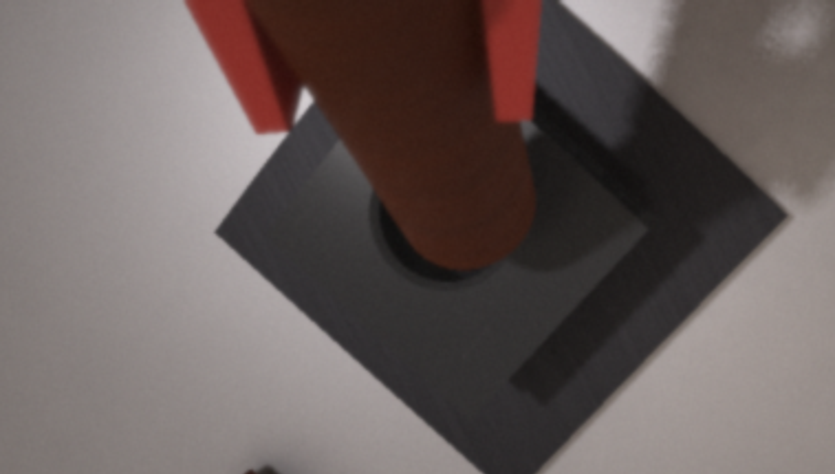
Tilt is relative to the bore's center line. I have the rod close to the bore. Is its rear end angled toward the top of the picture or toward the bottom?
Top

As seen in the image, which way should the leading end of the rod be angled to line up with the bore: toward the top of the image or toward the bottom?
top

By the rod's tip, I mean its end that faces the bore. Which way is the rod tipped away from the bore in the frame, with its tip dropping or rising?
dropping

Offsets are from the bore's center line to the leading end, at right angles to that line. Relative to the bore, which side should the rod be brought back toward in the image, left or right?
Left

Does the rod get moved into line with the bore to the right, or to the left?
left

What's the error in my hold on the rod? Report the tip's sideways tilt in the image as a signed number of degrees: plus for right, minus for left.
-5°

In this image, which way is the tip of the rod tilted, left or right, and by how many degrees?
Left, 5 degrees

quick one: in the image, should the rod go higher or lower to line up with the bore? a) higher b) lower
b

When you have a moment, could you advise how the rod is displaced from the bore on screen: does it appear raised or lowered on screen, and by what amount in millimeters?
Raised, 3 mm
